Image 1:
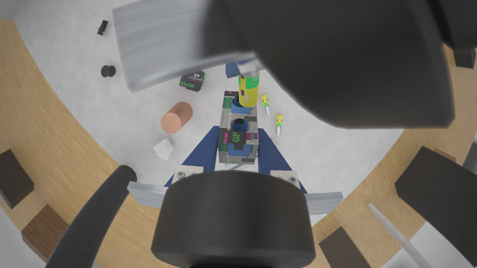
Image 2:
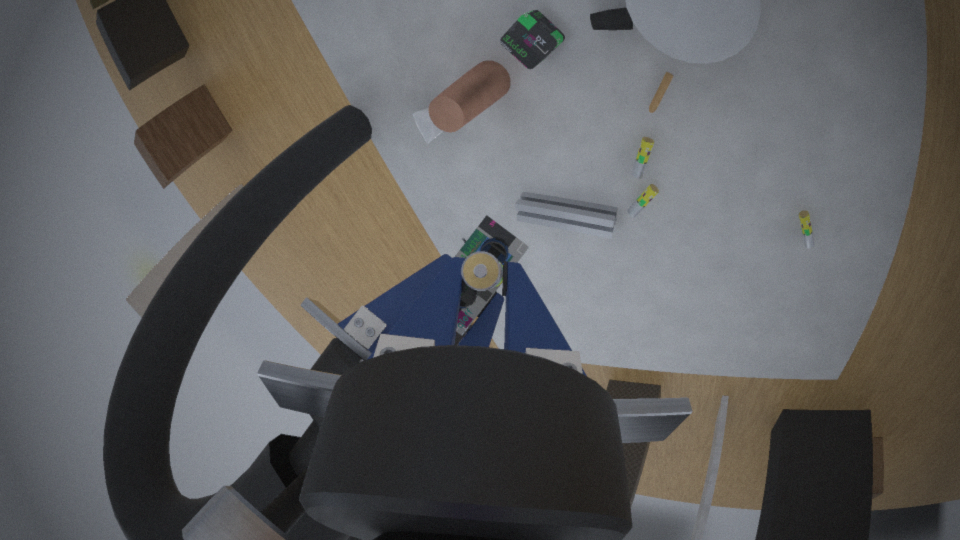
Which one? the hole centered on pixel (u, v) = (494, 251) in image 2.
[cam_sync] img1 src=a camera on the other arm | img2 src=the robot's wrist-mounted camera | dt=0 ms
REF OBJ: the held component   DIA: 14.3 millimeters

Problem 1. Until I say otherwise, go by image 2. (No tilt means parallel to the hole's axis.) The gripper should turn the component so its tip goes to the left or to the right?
So the tip goes to the left.

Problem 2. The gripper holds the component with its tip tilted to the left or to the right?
The tip is tilted to the right.

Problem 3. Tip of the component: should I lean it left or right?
Left.

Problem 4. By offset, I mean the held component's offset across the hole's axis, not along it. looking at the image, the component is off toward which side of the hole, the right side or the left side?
the left side

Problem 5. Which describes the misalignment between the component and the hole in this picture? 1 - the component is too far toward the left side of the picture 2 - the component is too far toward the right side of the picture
1

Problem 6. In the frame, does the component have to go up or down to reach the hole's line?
It has to go up in the frame.

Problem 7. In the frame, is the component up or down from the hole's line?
It's down from the line in the frame.

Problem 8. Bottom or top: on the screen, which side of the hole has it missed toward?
bottom
